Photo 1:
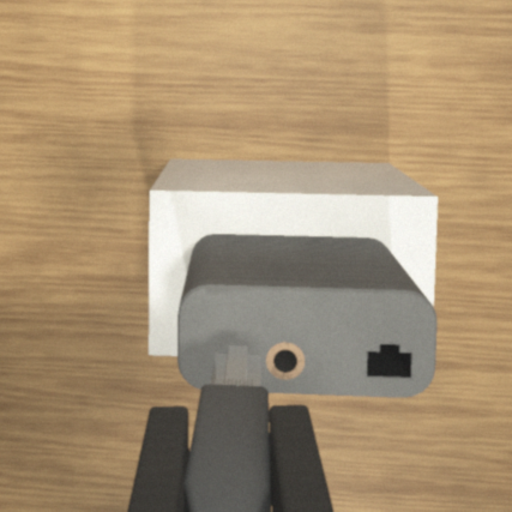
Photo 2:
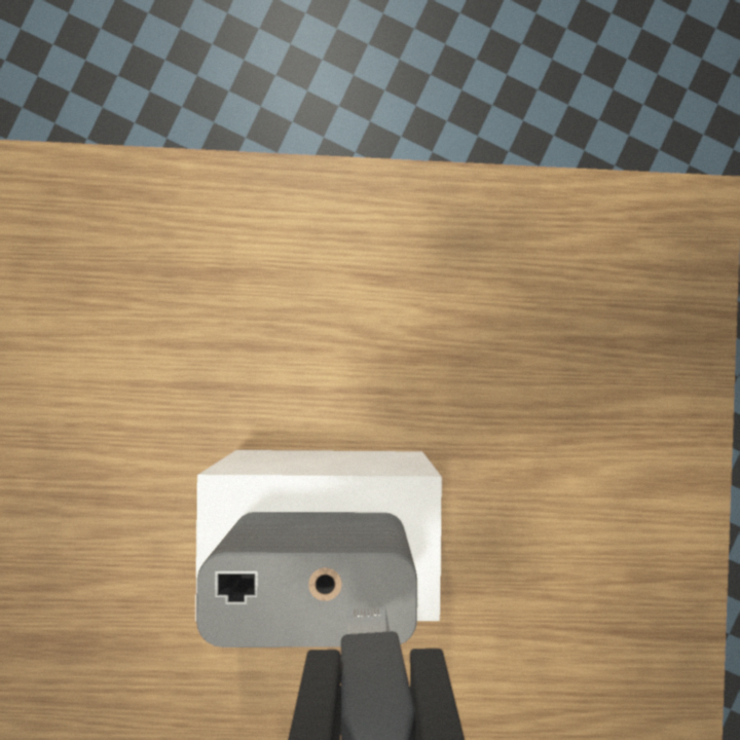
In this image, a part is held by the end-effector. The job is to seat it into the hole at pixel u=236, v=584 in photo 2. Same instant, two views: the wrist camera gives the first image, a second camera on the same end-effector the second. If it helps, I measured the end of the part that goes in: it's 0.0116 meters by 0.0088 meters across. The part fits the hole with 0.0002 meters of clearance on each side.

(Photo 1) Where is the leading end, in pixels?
(238, 365)
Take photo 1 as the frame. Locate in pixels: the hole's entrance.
(389, 364)
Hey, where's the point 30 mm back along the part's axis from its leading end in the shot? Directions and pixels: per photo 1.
(230, 468)
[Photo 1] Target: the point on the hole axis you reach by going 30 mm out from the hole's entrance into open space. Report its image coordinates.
(435, 457)
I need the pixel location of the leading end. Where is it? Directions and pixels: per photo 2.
(366, 618)
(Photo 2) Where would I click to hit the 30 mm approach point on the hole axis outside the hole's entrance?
(198, 649)
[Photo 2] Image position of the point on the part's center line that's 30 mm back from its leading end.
(375, 701)
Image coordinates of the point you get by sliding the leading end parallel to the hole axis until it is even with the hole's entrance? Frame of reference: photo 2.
(365, 599)
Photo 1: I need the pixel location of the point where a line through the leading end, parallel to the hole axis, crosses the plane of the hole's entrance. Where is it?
(238, 342)
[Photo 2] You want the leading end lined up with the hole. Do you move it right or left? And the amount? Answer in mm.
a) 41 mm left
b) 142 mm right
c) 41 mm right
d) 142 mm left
a
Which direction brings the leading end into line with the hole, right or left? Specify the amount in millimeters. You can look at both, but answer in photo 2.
left, 41 mm
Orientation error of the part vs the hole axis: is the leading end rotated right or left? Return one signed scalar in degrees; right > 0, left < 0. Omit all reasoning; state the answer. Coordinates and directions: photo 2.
-3
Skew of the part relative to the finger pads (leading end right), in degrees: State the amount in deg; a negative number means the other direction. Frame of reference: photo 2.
-5
